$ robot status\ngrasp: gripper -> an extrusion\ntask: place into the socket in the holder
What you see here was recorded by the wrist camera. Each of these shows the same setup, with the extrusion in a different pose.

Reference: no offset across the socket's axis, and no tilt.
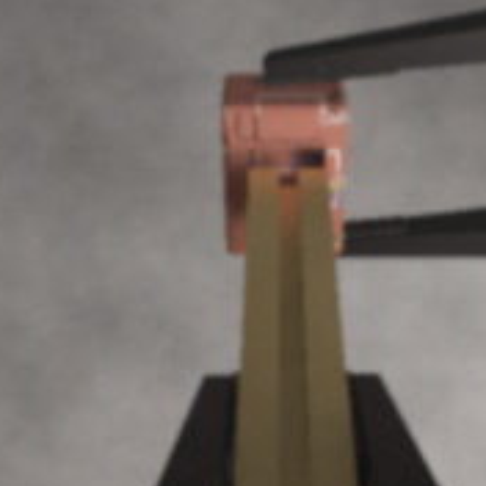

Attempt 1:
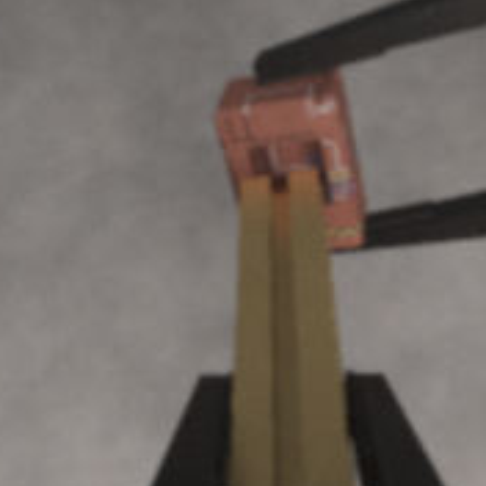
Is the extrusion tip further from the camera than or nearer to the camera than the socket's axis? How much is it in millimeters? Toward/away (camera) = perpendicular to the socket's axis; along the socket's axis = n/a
2.5 mm further
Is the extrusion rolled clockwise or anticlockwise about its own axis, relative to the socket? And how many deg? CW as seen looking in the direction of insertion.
2 degrees clockwise
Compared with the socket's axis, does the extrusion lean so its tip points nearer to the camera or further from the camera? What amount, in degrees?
3 degrees further
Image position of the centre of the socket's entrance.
(290, 176)
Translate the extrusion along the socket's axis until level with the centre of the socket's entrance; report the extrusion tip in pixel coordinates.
(290, 184)
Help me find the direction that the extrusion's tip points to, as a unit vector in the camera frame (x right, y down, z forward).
[-0.03, -0.57, 0.82]

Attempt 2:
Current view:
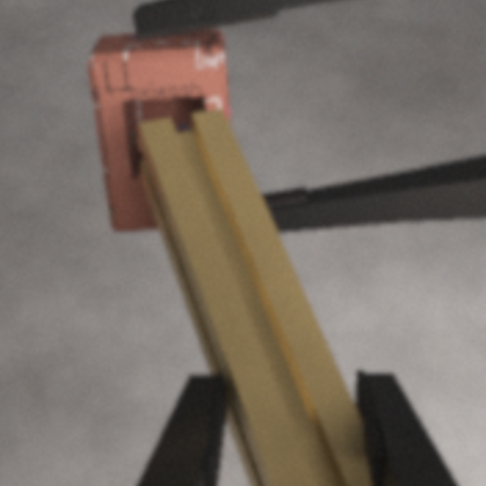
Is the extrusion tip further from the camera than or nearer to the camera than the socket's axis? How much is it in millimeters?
2.2 mm nearer
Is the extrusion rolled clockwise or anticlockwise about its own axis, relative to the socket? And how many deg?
2 degrees clockwise
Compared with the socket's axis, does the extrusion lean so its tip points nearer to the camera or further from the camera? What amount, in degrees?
25 degrees nearer
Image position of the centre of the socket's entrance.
(167, 137)
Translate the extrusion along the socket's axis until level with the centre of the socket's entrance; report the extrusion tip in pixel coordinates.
(182, 131)
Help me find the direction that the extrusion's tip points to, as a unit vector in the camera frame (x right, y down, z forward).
[-0.35, -0.78, 0.52]

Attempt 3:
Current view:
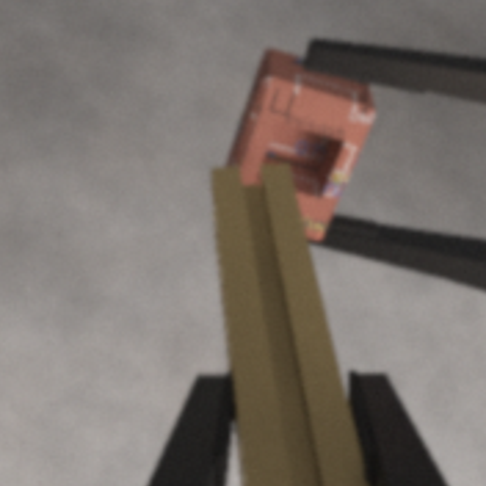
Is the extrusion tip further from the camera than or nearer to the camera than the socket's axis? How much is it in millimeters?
4.4 mm nearer
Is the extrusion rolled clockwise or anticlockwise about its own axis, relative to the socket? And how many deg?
18 degrees anticlockwise
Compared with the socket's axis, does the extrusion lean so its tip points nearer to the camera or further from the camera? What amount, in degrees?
1 degree nearer
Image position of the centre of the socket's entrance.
(300, 161)
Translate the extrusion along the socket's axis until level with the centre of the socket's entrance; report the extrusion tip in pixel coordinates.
(252, 147)
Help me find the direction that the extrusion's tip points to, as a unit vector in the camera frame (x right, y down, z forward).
[-0.13, -0.60, 0.79]

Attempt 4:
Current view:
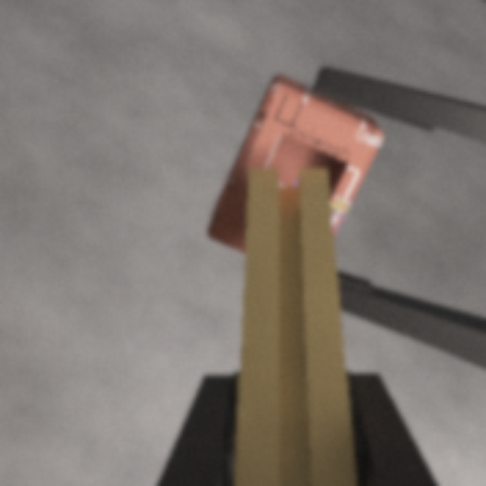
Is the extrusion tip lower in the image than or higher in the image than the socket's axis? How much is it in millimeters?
2.3 mm lower
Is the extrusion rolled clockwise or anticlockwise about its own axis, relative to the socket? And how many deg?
24 degrees anticlockwise
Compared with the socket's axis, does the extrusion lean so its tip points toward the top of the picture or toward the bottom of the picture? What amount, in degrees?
17 degrees up
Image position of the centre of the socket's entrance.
(299, 181)
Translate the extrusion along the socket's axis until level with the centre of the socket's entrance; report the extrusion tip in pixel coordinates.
(288, 189)
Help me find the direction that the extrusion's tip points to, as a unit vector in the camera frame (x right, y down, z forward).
[-0.01, -0.59, 0.81]
